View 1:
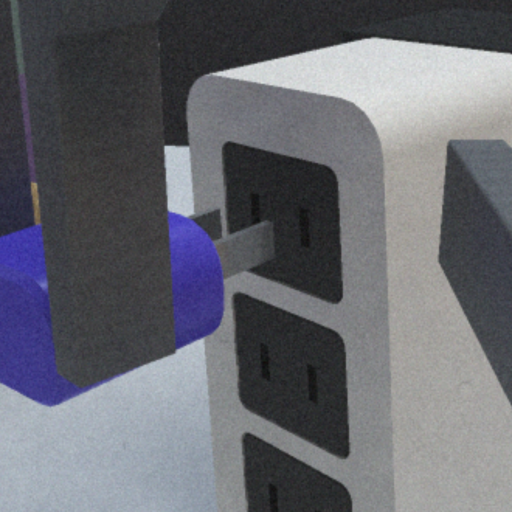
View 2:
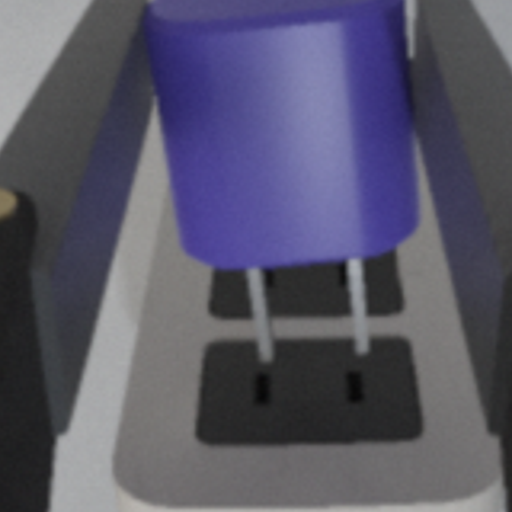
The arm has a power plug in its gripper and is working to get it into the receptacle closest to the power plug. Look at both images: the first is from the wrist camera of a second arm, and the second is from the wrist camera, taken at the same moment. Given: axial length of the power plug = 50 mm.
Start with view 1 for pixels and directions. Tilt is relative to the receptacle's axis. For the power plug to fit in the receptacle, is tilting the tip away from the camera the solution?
No
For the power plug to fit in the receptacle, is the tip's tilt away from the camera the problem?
Yes
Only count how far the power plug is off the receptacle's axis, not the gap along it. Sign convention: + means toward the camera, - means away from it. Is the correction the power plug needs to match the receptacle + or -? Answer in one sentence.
The correction is +.
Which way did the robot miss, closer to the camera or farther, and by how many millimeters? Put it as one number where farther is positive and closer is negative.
+1.0 mm
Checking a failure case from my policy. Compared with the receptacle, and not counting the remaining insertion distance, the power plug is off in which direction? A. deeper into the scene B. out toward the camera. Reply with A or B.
A
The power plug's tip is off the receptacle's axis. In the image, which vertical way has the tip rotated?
Up
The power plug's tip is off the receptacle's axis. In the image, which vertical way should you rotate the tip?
Down
